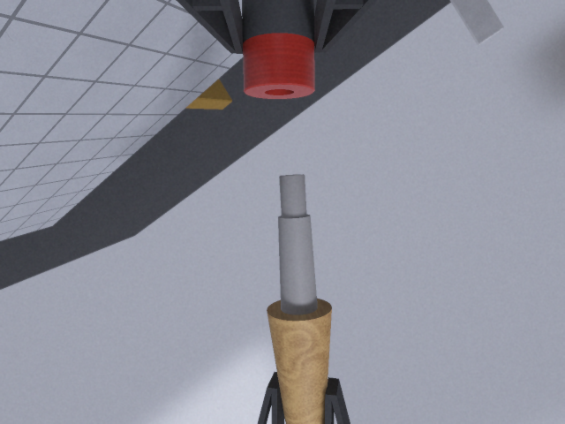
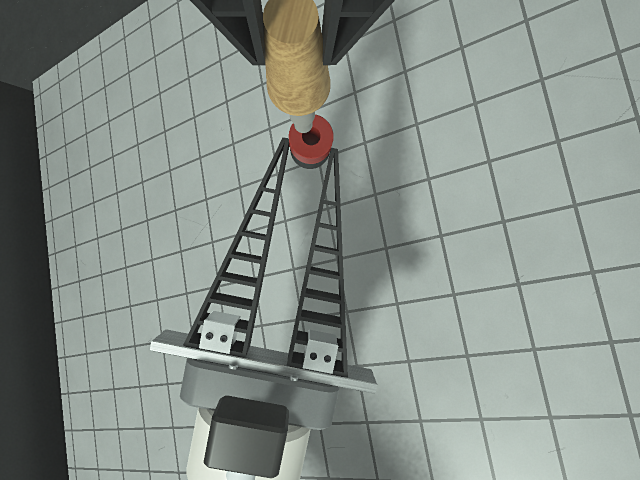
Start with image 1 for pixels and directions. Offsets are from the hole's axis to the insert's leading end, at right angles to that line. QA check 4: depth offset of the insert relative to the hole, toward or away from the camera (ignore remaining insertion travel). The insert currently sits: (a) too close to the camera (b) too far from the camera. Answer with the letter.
a

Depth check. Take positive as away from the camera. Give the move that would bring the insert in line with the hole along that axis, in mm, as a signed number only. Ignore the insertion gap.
+2.1

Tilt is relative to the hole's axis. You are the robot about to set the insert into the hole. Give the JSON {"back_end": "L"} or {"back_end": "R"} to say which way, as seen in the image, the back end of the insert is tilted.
{"back_end": "R"}

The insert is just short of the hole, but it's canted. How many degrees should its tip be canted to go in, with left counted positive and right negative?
-3°

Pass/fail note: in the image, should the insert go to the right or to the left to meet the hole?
To the left
